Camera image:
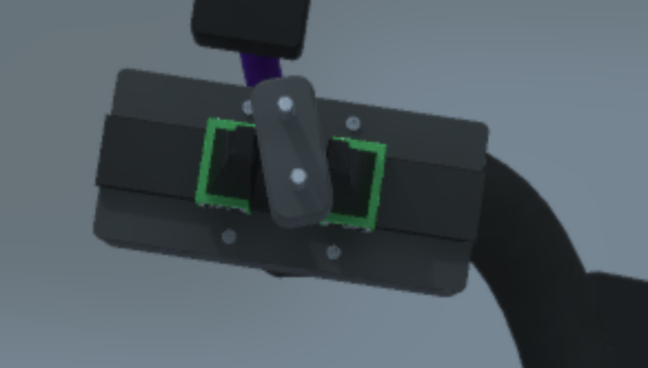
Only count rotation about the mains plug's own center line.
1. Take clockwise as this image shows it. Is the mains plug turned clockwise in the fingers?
No
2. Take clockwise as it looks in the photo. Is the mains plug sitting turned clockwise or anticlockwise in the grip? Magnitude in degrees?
18.9° anticlockwise
